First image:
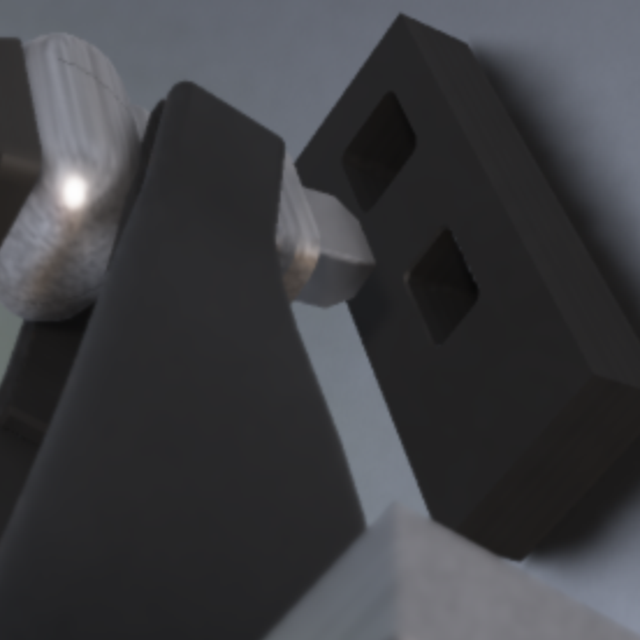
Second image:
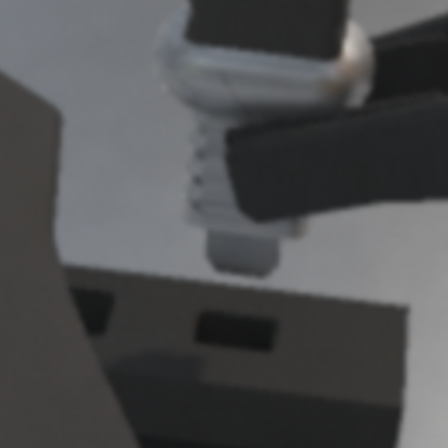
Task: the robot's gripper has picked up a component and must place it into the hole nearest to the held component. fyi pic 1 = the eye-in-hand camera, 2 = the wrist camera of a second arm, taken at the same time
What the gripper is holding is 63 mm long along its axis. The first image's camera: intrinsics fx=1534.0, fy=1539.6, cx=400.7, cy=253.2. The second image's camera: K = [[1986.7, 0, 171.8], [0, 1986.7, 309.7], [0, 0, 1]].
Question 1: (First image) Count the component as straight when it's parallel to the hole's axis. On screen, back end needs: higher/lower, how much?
Higher, 2.5°
